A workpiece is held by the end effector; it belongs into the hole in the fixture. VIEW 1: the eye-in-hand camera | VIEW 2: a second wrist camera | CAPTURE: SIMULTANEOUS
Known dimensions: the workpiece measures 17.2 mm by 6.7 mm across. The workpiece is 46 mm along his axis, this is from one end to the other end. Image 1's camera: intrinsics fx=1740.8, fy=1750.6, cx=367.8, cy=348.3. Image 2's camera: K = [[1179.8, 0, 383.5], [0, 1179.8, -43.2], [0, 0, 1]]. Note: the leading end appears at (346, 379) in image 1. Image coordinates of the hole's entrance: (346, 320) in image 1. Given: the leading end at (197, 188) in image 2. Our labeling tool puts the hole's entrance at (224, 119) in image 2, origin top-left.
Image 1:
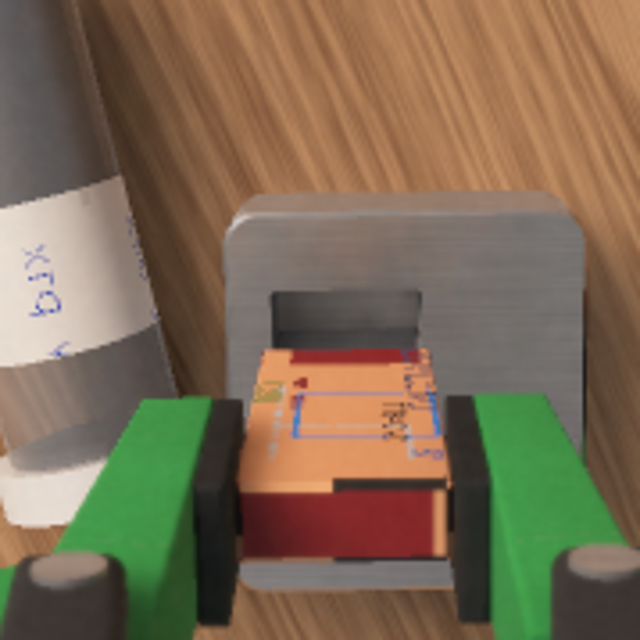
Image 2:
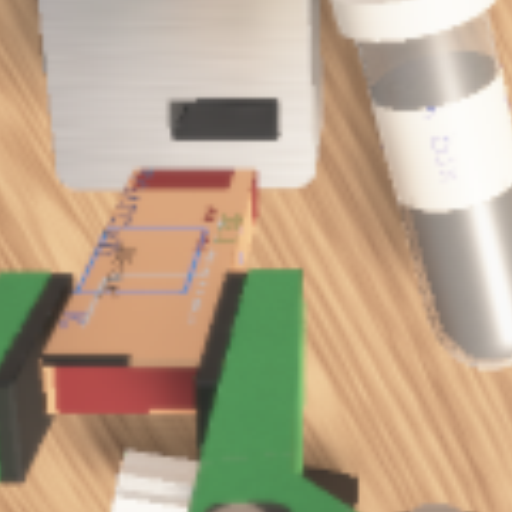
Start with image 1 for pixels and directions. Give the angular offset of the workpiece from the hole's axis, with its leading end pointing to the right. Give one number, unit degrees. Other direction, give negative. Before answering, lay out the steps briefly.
Leading end at (346, 379)
30 mm back along its center line: (345, 465)
If it were straight, that would be at (344, 453)
The difference has a component of 0.6 px to the right
At about 11.49 px/mm, that's 0.6 / 11.49 = 0.1 mm
Its rear end leans asin(0.1 / 30) = 0° that way
So: 0
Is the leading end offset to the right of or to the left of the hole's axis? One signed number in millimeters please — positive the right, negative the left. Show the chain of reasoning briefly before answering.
Leading end at (346, 379), hole at (346, 320)
Gap along the axis ≈ 25.7 mm
Pushed straight in, it lands at (348, 333)
Its miss has a component of 1.3 px to the right
Scale that way ≈ 8.46 px/mm
Offset = 1.3 / 8.46 = 0.2 mm
So: 0.2
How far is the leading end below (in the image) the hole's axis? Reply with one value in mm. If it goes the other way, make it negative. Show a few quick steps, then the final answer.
Leading end at (346, 379), hole at (346, 320)
Gap along the axis ≈ 25.7 mm
Pushed straight in, it lands at (348, 333)
Its miss has a component of 12.5 px toward the bottom of the picture
Scale that way ≈ 8.36 px/mm
Offset = 12.5 / 8.36 = 1.5 mm
So: 1.5
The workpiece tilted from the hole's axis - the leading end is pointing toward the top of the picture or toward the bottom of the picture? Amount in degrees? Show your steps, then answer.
Leading end at (346, 379)
30 mm back along its center line: (345, 465)
If it were straight, that would be at (344, 453)
The difference has a component of 12.1 px toward the bottom of the picture
At about 11.19 px/mm, that's 12.1 / 11.19 = 1.1 mm
Its rear end leans asin(1.1 / 30) = 2° that way, so its leading end points toward the top of the picture
So: up, 2 degrees
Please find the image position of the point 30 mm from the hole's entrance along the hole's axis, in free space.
(344, 374)
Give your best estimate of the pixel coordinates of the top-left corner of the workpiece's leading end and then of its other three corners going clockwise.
(268, 354), (424, 351), (424, 405), (269, 407)
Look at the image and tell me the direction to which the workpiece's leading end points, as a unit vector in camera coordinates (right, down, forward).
[-0.01, -0.23, 0.97]
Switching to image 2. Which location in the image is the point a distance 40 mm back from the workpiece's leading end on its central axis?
(135, 357)
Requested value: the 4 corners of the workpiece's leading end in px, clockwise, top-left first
(137, 170), (254, 169), (255, 206), (140, 207)
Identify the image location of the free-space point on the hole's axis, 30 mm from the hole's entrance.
(193, 213)
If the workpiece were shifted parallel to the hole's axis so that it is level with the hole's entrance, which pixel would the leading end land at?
(222, 111)
